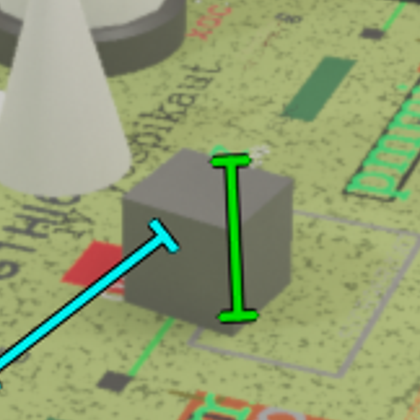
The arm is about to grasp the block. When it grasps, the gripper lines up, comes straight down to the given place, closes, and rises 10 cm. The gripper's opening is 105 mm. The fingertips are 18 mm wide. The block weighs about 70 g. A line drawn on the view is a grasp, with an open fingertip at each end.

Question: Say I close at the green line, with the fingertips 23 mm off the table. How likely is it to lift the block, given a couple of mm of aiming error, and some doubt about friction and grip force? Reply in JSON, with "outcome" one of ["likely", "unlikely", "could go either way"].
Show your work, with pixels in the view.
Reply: Open fingertips: (238, 316) and (230, 160)
Way in: clear.
The fingers overlap it by 19 mm from their tips.
Width at the pads: 51 mm
Once gripped, the pads press on it about 10° from head-on.
Weight: about 70 g
Center of mass: (207, 240), 10 mm horizontally from the middle of where it's gripped
The pads can hold that.
Answer: {"outcome": "likely"}
